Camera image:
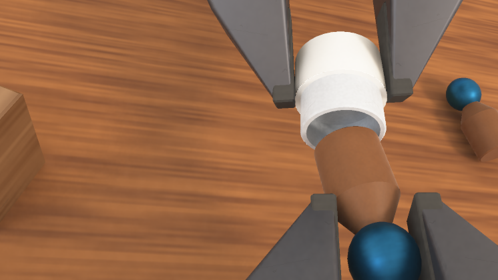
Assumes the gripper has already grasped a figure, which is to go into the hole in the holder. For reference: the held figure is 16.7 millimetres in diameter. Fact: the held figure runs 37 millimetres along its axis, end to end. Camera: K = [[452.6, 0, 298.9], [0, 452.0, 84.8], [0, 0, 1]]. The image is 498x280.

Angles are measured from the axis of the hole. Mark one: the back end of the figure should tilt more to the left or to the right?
left

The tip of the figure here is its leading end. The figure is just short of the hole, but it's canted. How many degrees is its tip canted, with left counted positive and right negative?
+11°

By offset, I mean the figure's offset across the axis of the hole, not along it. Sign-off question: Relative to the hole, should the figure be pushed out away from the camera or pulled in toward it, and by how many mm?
In toward the camera, 4 mm

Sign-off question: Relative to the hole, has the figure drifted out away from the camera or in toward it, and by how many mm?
Out away from the camera, 4 mm

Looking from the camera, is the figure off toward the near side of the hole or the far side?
Far side

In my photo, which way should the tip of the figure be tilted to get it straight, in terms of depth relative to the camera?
Toward the camera

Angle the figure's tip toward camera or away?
toward
